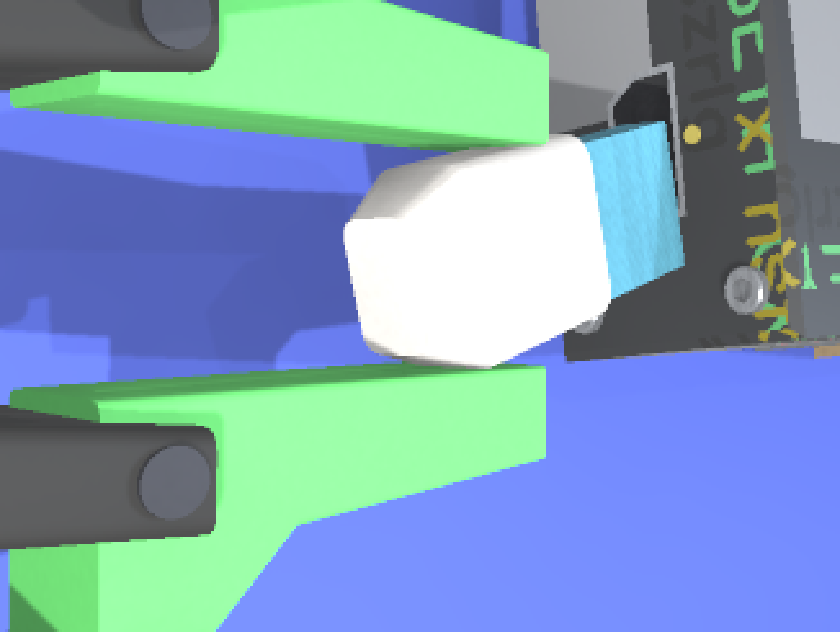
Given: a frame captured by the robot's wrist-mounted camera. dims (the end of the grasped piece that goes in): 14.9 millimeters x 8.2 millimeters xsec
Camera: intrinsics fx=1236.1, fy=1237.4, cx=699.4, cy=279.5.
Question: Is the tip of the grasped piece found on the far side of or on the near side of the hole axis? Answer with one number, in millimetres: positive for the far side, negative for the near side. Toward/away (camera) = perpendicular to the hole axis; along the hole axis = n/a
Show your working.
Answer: Tip at [643, 194], hole at [644, 146]
Gap along the axis ≈ 6.1 mm
Pushed straight in, it lands at [680, 197]
Its miss has a component of 40.6 px to the near side
Scale that way ≈ 6.94 px/mm
Offset = 40.6 / 6.94 = 5.9 mm
Answer: -5.9
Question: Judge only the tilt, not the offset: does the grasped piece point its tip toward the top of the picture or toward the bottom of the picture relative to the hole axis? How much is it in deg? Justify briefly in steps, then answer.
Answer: Tip at [643, 194]
30 mm back along its center line: [452, 263]
If it were straight, that would be at [410, 176]
The difference has a component of 80.8 px toward the bottom of the picture
At about 11.82 px/mm, that's 80.8 / 11.82 = 6.8 mm
Its rear end leans asin(6.8 / 30) = 13° that way, so its tip points toward the top of the picture
Answer: Up, 13°
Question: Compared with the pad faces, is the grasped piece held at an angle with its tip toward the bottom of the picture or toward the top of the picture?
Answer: Up
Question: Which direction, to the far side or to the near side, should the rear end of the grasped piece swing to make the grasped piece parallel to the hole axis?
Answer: Far side
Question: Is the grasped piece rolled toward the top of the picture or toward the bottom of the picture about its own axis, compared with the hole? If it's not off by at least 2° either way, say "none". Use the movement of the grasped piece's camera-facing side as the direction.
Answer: Down
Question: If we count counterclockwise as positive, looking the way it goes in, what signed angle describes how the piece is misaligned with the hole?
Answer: -7°
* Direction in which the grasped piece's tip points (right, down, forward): [0.50, -0.25, 0.83]
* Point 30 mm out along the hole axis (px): [428, 120]
